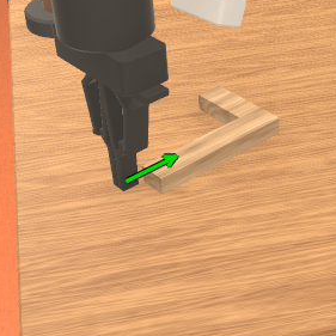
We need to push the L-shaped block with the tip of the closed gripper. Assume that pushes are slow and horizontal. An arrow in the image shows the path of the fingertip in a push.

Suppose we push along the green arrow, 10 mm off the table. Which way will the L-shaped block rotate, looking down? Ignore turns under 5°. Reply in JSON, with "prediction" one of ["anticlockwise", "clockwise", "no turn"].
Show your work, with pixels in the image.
The push goes from (127, 180) to (175, 156).
In the image, it goes mostly right.
The center of mass is at (218, 135).
The push's line passes through the center of mass.
Pushing right, through the center of mass, slides it with almost no turn.
Answer: {"prediction": "no turn"}
